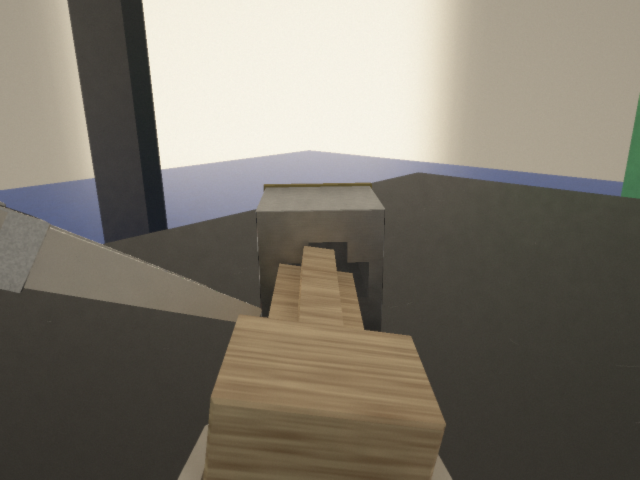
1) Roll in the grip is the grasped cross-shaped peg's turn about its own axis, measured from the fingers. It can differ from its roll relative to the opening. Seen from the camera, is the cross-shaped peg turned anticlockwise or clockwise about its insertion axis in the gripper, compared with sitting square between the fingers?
Clockwise
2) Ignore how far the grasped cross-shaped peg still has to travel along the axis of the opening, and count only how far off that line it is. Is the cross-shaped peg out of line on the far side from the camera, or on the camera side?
On the camera side, 1.2 mm.
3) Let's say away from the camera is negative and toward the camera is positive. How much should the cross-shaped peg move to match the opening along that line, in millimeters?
-1.2 mm
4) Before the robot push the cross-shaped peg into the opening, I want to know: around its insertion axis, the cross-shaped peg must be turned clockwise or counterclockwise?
Counterclockwise
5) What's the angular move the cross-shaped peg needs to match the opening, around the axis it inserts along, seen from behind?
9 degrees counterclockwise
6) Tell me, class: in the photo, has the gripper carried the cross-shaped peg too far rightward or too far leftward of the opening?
It has carried it too far leftward.
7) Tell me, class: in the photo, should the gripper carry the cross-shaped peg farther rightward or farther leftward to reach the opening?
It should carry it farther rightward.
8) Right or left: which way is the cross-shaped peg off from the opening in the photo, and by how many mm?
Left, 8.1 mm
